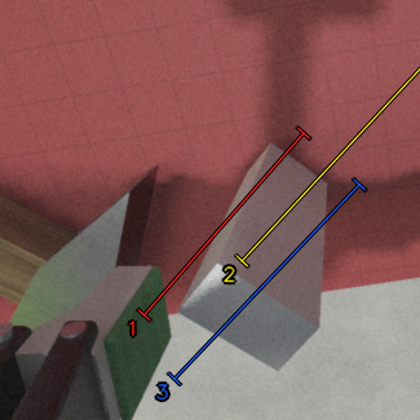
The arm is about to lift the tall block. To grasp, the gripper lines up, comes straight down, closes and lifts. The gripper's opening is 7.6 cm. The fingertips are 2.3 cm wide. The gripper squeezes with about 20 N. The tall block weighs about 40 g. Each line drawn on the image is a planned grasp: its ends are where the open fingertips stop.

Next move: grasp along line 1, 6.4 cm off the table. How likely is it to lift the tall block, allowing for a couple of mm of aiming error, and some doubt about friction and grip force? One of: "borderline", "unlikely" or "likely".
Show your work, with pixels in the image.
Open fingertips: (144, 315) and (303, 133)
Way in: clear.
The fingers overlap it by 2.5 cm from their tips.
Width at the pads: 1.7 cm
Once gripped, the pads press on it head-on.
Weight: about 40 g
Center of mass: (273, 229), 1.2 cm horizontally from the middle of where it's gripped
The pads can hold that.
Answer: likely
